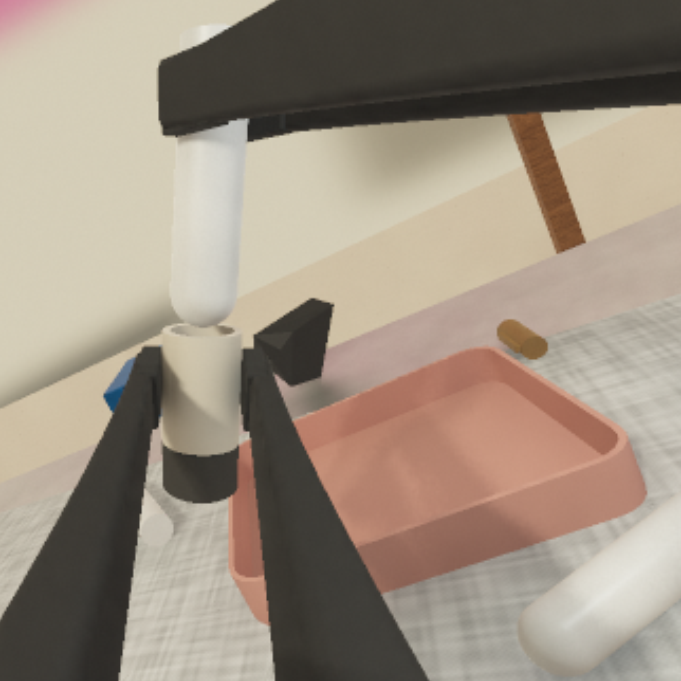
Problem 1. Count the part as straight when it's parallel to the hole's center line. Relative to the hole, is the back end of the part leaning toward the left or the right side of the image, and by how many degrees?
Toward the right side, 2 degrees

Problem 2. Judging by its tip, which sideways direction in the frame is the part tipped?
Left

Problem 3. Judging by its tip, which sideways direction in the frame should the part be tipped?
Right
